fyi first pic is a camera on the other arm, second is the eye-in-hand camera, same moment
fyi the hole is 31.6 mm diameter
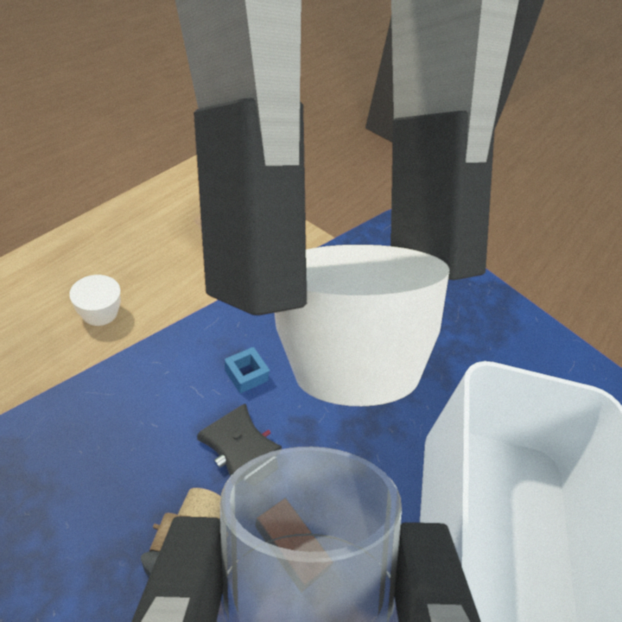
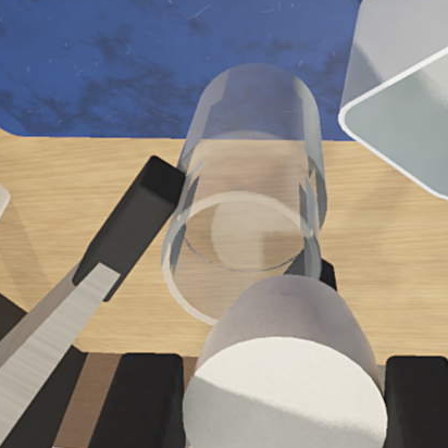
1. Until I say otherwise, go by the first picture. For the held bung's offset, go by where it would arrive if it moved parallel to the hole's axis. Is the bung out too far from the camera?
Yes
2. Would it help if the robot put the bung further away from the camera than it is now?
No
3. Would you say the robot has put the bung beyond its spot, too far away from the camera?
Yes
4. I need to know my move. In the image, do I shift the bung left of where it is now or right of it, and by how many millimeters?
Left of it, 8.2 mm
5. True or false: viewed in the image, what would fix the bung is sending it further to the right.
False
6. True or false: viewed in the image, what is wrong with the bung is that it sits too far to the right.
True
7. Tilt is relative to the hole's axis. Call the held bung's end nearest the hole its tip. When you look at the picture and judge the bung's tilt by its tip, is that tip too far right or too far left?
The tip is too far right.
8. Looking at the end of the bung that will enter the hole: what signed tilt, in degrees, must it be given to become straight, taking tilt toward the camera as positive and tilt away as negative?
2.8°
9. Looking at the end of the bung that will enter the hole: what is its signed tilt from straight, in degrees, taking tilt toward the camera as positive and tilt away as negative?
-2.8°
